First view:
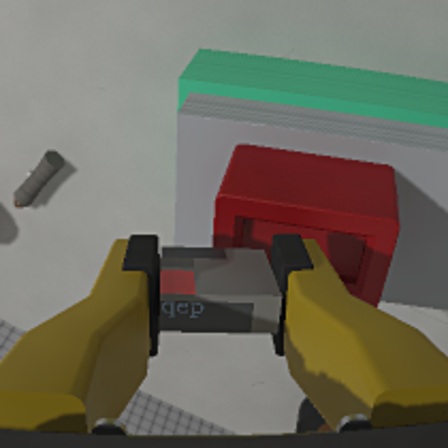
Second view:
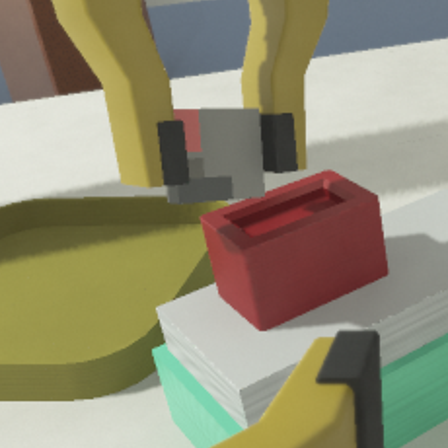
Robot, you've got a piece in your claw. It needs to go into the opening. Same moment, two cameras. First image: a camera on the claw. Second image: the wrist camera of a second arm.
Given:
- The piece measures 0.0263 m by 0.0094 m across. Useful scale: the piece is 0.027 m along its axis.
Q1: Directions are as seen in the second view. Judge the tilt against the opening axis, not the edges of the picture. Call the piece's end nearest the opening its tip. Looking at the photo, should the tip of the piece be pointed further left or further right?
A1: It should be pointed further right.
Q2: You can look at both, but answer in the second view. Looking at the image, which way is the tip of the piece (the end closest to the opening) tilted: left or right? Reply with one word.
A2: left
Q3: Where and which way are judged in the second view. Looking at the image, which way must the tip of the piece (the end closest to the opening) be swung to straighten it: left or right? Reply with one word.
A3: right
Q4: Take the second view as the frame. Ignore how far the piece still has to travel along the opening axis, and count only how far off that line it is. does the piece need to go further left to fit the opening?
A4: no
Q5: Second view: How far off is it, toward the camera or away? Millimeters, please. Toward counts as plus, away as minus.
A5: +8 mm
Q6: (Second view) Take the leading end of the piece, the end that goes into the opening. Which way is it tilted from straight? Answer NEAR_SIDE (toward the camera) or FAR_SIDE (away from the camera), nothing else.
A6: NEAR_SIDE
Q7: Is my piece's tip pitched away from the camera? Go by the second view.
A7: No.
